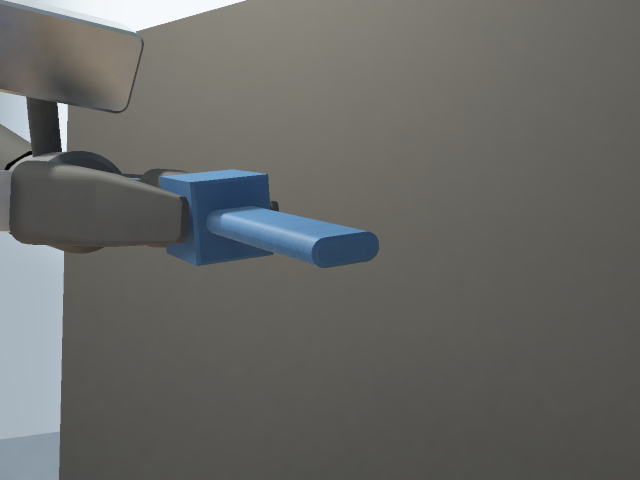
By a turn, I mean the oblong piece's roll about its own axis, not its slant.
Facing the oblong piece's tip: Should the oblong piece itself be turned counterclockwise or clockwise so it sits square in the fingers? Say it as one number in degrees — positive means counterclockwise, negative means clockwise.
-9
